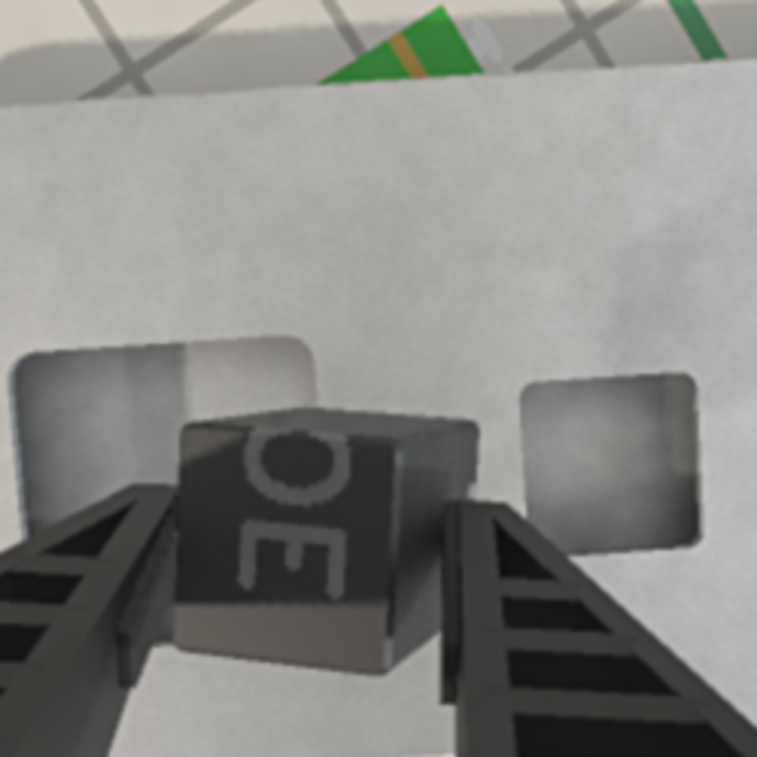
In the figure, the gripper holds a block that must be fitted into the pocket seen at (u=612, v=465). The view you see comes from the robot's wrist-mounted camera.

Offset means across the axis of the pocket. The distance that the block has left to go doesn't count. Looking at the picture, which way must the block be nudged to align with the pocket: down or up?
Up
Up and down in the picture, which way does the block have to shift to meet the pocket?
Up
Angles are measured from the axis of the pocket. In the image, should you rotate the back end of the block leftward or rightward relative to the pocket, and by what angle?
Rightward, 17°
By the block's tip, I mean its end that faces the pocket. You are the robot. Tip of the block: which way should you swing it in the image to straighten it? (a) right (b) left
b
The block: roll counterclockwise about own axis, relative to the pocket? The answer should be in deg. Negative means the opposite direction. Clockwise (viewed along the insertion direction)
-7
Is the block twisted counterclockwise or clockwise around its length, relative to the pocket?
clockwise
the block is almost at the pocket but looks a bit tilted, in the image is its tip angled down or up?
its tip is angled down.
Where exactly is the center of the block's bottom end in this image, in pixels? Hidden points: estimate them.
[381, 509]
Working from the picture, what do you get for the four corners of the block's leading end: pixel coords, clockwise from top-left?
[299, 410], [476, 424], [465, 610], [290, 590]
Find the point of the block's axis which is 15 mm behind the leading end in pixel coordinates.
[333, 528]
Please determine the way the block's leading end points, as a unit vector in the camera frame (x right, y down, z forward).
[0.27, -0.05, 0.96]
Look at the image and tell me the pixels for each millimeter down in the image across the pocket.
8.0
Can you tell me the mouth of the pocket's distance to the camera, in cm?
17.7 cm
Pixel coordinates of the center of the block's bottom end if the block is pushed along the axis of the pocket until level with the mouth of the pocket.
[384, 474]
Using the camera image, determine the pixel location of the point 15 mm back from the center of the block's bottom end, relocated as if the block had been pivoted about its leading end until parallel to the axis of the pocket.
[379, 533]
